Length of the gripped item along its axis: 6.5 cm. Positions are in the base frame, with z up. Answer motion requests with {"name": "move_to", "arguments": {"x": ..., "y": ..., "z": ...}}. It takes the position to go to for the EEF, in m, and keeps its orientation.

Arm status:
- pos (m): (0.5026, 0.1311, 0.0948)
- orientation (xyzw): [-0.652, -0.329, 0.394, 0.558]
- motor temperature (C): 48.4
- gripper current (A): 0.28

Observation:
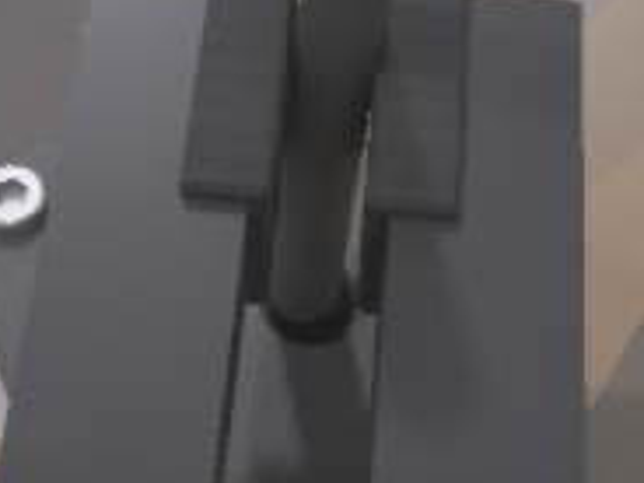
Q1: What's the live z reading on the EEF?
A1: 0.0948 m
